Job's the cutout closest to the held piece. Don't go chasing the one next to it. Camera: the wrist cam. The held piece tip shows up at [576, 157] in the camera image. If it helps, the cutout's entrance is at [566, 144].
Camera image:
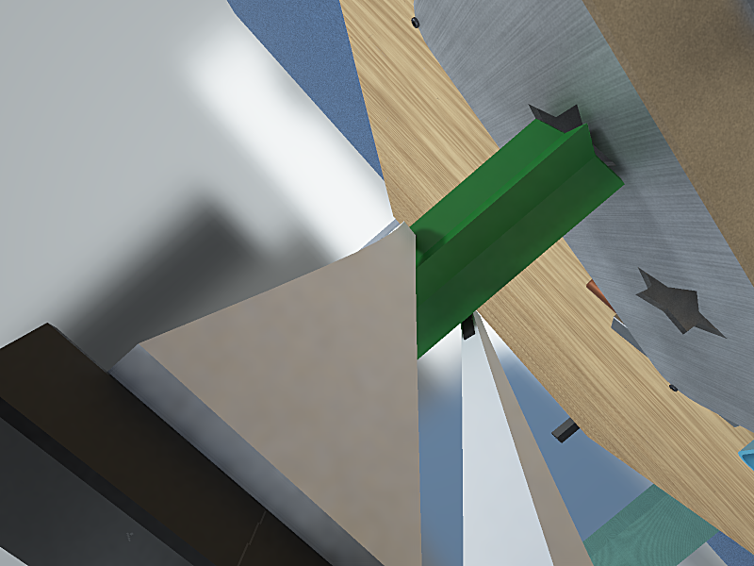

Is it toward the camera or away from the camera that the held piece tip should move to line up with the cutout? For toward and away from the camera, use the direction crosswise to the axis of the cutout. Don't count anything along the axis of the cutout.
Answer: Away
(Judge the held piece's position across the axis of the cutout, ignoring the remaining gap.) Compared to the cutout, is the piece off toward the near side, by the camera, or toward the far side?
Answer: Toward the near side, 2.2 mm.
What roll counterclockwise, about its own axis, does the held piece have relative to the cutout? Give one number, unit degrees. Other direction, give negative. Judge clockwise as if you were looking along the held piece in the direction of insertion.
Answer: -1
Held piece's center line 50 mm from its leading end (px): [472, 247]
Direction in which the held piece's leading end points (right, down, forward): [0.76, -0.65, -0.02]
